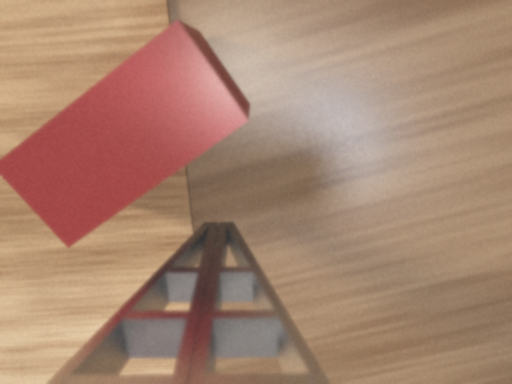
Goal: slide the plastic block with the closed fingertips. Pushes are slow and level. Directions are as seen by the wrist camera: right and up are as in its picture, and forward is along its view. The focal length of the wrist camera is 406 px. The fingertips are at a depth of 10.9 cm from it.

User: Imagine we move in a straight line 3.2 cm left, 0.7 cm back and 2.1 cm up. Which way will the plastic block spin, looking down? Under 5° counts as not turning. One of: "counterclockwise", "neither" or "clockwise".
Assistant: clockwise

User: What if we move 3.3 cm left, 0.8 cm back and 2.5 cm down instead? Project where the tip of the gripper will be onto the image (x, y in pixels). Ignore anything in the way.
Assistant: [84, 332]

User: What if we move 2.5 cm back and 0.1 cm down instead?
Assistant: [208, 246]
